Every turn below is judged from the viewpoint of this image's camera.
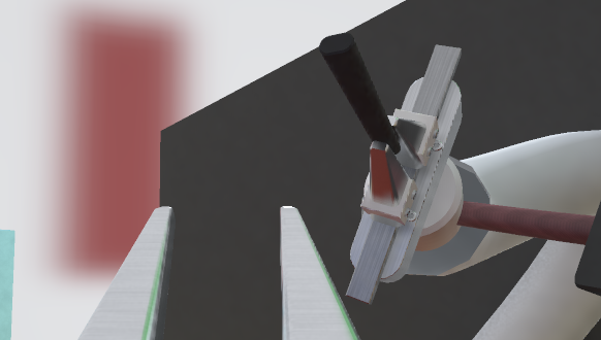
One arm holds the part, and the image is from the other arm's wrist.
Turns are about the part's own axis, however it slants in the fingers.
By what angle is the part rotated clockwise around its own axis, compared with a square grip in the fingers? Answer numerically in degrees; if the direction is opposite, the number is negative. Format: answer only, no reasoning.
-21
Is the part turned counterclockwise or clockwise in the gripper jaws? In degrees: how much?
Counterclockwise, 21°
